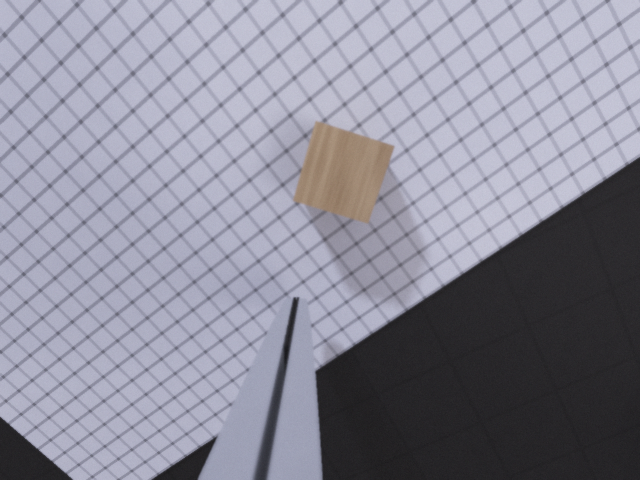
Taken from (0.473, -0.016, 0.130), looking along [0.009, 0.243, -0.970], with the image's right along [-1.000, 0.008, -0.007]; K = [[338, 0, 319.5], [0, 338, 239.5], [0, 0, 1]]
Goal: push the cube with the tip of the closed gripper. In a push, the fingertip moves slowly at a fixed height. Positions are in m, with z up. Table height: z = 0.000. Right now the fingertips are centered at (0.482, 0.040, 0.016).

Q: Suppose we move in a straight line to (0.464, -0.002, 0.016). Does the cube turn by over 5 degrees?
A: Yes

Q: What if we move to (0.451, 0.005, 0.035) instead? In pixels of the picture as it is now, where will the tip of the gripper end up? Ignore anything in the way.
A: (399, 232)

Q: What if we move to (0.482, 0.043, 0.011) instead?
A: (298, 315)

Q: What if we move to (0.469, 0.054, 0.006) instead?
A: (331, 333)
